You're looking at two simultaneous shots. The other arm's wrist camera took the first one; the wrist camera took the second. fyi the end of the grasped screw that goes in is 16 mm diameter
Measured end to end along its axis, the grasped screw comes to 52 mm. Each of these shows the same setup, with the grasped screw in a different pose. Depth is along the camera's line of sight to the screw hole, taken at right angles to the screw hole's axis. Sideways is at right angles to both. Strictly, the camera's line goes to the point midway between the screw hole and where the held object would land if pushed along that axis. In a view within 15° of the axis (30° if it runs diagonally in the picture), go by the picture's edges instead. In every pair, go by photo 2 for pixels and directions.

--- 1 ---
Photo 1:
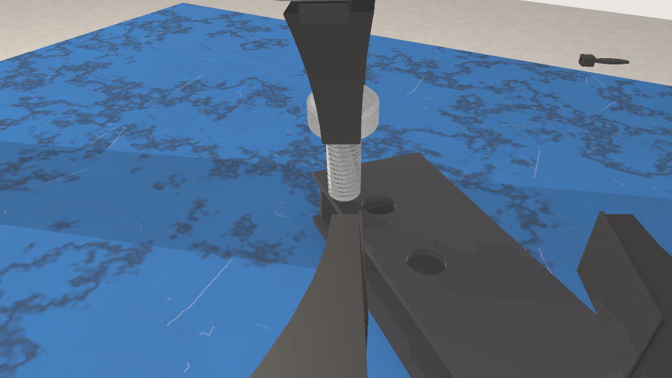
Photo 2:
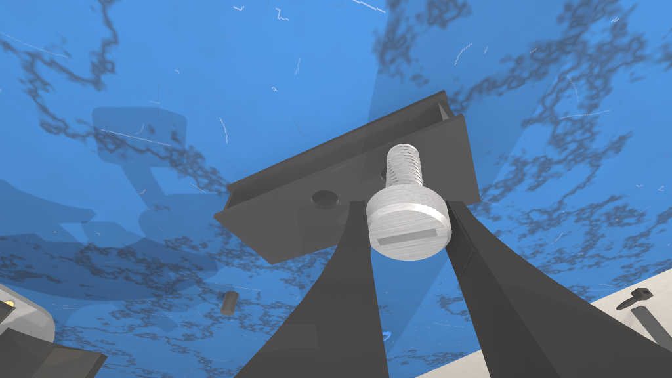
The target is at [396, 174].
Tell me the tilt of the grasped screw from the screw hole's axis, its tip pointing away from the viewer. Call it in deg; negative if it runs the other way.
5
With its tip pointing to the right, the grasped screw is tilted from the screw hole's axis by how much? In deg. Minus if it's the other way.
8
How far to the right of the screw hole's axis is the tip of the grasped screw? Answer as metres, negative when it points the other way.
0.0059
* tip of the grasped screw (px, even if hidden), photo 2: [402, 156]

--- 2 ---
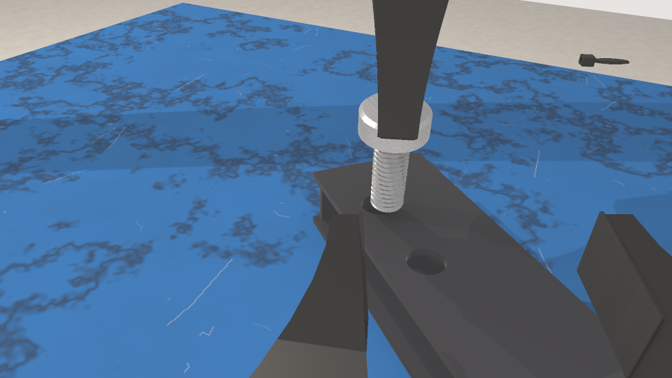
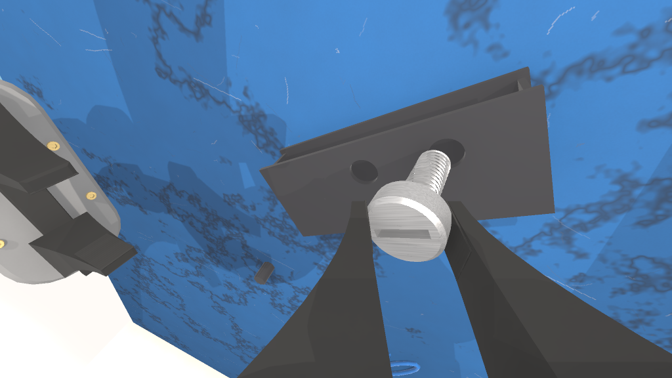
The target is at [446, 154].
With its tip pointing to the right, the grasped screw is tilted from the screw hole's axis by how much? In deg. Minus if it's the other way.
9
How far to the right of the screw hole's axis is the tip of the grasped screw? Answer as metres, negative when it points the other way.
-0.0050
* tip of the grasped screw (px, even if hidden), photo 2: [434, 163]

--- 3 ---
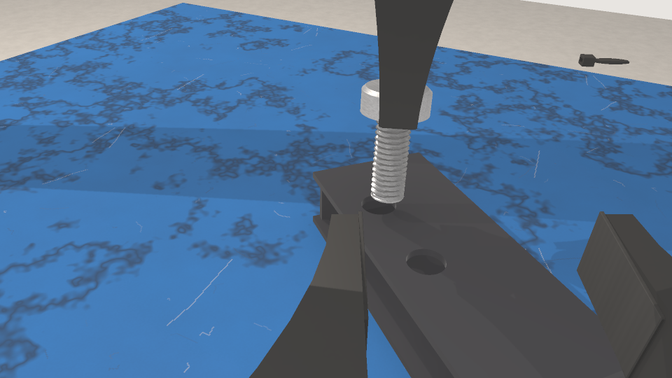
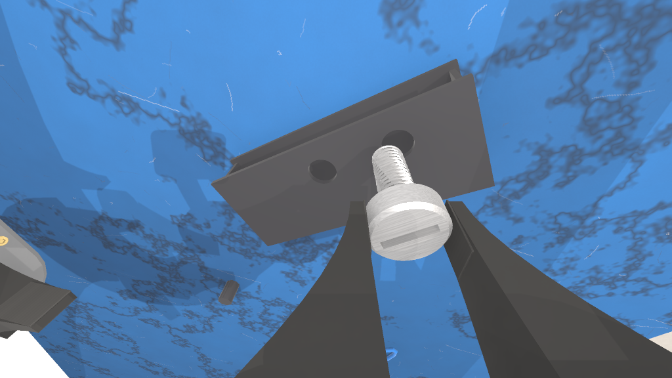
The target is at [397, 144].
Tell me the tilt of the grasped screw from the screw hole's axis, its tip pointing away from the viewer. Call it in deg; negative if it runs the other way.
-2
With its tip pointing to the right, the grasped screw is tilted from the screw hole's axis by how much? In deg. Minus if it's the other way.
-7
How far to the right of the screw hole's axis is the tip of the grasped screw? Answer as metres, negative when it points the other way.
-0.0060
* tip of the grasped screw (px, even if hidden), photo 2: [387, 158]

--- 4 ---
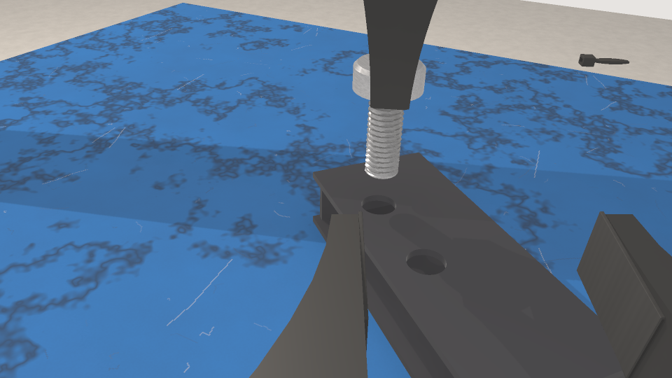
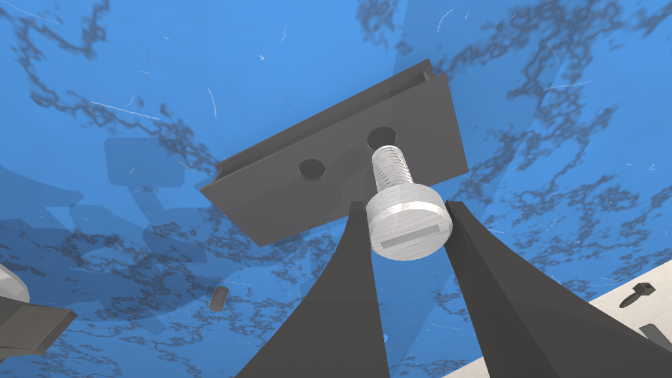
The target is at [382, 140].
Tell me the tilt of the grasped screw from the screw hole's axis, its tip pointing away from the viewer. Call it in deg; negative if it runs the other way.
0
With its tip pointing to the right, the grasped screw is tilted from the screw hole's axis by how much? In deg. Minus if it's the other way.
0
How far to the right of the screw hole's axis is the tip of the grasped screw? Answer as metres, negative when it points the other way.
0.0000
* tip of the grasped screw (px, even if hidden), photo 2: [387, 158]

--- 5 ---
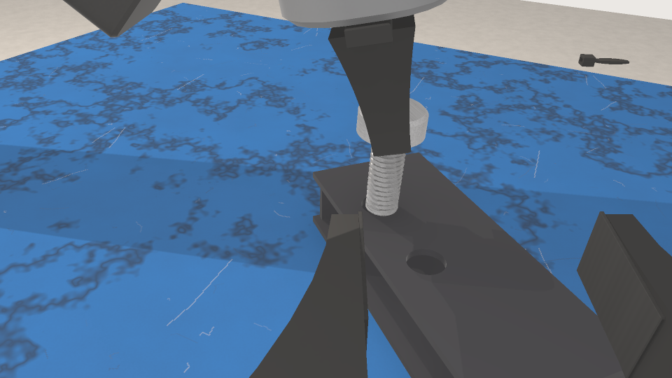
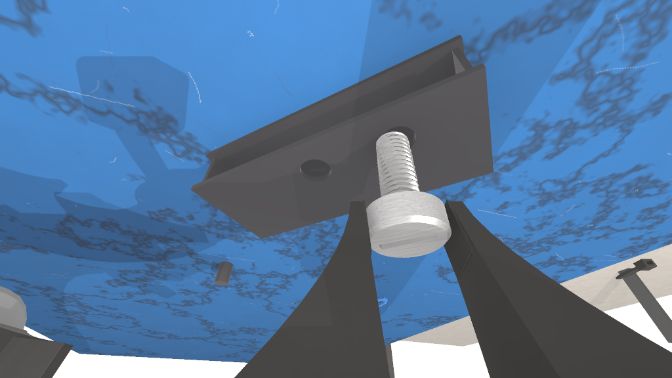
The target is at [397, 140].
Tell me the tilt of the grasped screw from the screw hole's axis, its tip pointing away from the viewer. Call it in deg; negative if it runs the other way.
-1
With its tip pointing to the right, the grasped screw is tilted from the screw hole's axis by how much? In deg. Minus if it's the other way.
2
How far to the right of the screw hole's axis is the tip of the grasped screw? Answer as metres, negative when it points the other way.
-0.0028
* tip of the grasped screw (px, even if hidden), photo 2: [392, 143]

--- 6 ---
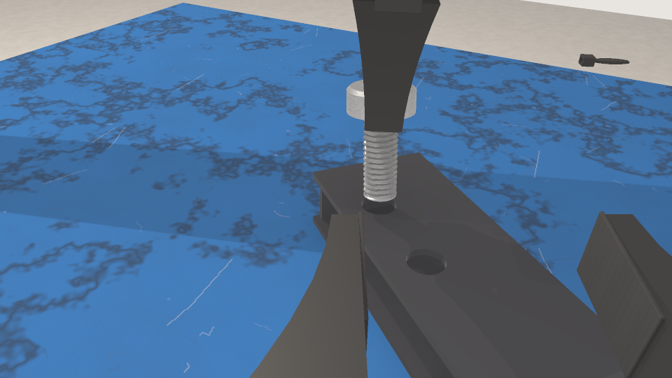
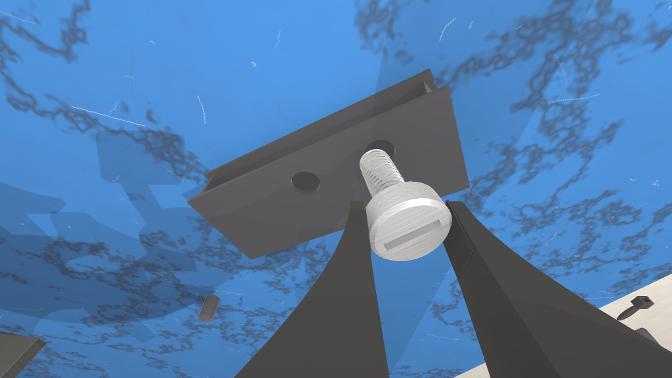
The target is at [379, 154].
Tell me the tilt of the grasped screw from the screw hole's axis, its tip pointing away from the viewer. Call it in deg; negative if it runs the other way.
1
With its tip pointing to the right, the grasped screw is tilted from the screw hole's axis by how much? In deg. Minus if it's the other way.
-9
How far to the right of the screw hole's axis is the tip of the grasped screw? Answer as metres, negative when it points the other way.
-0.0037
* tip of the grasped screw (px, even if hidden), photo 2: [374, 162]
